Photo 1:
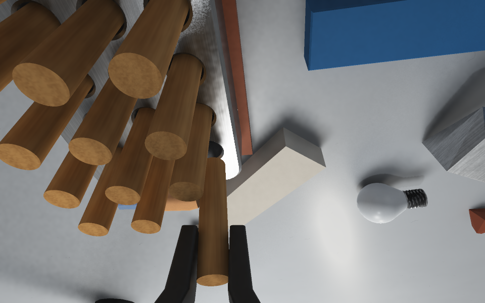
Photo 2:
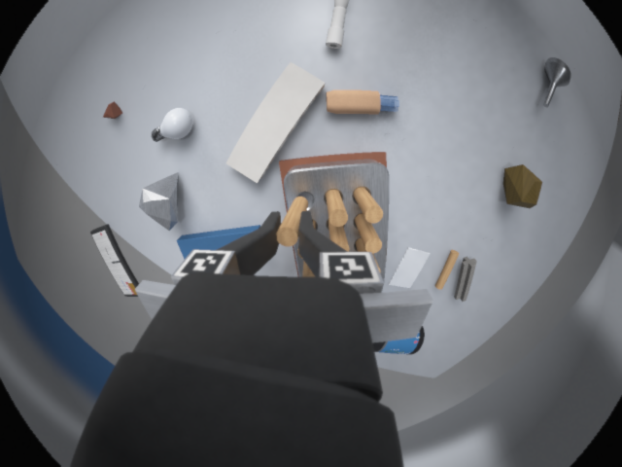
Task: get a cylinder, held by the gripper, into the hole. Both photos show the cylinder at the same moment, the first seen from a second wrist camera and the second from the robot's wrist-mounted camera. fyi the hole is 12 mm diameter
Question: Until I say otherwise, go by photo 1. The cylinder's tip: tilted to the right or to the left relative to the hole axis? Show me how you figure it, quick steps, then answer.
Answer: Tip at [213, 165]
30 mm back along its center line: [213, 230]
If it were straight, that would be at [206, 230]
The difference has a component of 6.3 px to the right
At about 2.86 px/mm, that's 6.3 / 2.86 = 2.2 mm
Its rear end leans asin(2.2 / 30) = 4° that way, so its tip points to the left
So: Left
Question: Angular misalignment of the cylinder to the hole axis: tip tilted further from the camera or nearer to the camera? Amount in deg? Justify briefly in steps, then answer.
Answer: Tip at [213, 165]
30 mm back along its center line: [213, 230]
If it were straight, that would be at [206, 230]
The difference has a component of 0.5 px nearer to the camera
At about 1.35 px/mm, that's 0.5 / 1.35 = 0.4 mm
Its rear end leans asin(0.4 / 30) = 1° that way, so its tip points further from the camera
So: Further, 1°
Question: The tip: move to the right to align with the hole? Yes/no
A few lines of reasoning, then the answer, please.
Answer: Tip at [213, 165], hole at [208, 151]
Gap along the axis ≈ 7.7 mm
Pushed straight in, it lands at [214, 152]
Its miss has a component of 6.0 px to the right
Scale that way ≈ 2.27 px/mm
Offset = 6.0 / 2.27 = 2.6 mm
So: No
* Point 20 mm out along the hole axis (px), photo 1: [204, 188]
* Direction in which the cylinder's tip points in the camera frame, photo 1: [-0.07, -0.73, 0.68]
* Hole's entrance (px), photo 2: [305, 200]
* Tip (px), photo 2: [300, 203]
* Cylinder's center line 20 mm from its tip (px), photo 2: [295, 215]
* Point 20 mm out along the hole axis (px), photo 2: [303, 211]
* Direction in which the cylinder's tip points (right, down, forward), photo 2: [0.07, -0.42, 0.90]
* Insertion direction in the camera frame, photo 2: [0.00, -0.42, 0.91]
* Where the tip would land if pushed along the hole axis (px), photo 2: [301, 200]
